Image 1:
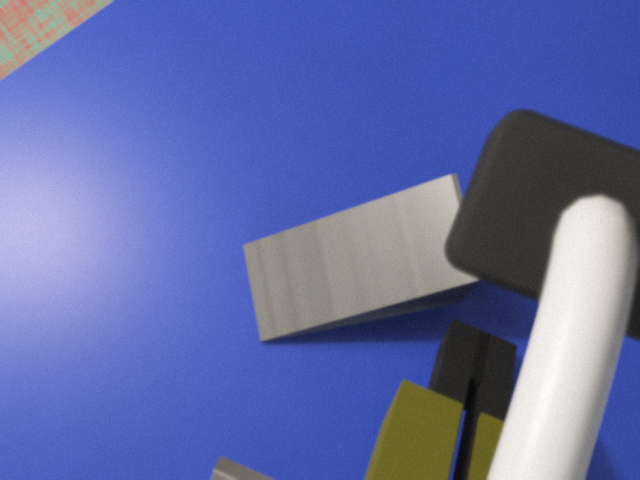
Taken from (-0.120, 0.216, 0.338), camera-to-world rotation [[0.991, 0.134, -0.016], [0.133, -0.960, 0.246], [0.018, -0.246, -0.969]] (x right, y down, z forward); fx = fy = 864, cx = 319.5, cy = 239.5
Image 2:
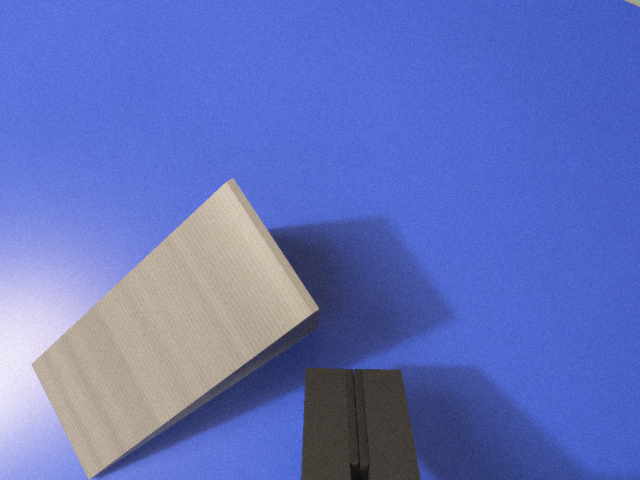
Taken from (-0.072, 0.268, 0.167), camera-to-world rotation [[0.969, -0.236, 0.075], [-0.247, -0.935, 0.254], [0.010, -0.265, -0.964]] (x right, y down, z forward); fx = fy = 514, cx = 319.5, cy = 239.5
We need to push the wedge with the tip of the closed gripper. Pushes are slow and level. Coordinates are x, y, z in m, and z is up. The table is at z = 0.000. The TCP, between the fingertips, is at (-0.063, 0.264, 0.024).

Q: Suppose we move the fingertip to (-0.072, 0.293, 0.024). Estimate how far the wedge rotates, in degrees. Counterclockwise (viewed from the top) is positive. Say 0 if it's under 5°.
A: 21
